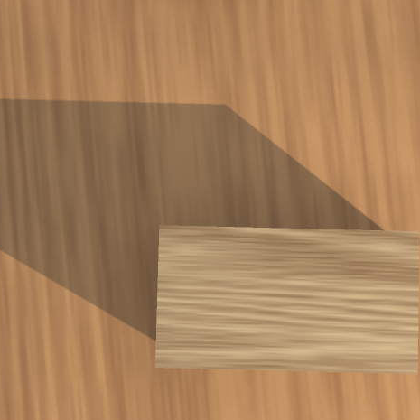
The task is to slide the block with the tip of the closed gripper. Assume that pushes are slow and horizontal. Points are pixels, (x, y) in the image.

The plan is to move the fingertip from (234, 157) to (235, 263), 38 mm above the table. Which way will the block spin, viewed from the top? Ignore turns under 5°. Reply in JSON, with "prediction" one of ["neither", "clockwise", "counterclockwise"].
{"prediction": "counterclockwise"}
